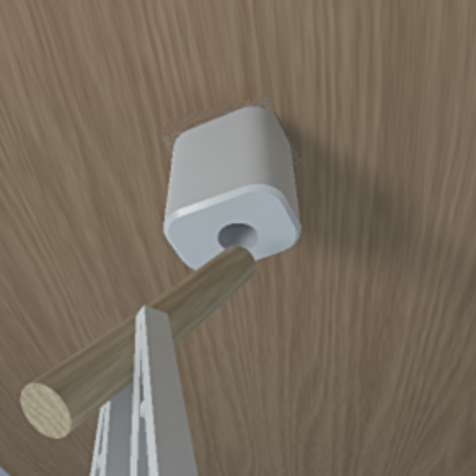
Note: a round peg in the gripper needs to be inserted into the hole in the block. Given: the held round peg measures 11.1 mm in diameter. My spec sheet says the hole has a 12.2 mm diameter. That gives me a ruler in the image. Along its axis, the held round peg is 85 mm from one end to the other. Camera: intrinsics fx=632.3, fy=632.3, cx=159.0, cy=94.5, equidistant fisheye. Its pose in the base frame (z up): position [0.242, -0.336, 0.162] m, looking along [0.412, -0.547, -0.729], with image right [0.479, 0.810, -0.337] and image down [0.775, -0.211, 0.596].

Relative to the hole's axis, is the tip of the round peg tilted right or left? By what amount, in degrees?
23 degrees right
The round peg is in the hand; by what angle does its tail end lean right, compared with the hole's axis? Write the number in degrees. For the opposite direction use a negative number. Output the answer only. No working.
-23
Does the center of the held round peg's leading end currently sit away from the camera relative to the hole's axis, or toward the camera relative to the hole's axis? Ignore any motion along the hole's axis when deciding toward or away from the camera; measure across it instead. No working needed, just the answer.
Toward
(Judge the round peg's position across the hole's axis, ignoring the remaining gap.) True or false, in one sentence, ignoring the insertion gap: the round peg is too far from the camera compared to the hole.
False, it is not too far from the camera.
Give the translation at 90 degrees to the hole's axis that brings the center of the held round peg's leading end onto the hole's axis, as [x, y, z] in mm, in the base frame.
[1.3, -0.4, 0.1]
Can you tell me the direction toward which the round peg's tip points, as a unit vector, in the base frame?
[0.53, -0.06, -0.85]
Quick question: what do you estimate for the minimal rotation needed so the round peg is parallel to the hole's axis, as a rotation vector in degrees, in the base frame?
[-11, 31, -9]
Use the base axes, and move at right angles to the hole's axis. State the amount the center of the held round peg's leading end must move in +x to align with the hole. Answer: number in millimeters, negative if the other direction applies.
+1.3
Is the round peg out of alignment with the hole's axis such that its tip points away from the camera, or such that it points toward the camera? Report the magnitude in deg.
26 degrees away
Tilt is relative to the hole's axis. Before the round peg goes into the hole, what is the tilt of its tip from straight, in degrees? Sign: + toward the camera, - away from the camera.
-26°
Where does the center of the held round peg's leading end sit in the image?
(237, 264)
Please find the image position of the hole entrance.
(237, 237)
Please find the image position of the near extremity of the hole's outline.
(237, 222)
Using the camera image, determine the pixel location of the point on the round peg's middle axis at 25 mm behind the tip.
(198, 295)
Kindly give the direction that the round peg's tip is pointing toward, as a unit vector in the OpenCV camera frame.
[0.49, -0.08, 0.87]
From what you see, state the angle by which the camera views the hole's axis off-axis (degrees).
44
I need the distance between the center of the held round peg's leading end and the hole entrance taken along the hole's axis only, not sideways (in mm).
12.2
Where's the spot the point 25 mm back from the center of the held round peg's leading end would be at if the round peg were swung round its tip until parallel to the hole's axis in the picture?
(237, 334)
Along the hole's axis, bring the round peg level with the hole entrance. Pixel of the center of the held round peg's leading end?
(237, 234)
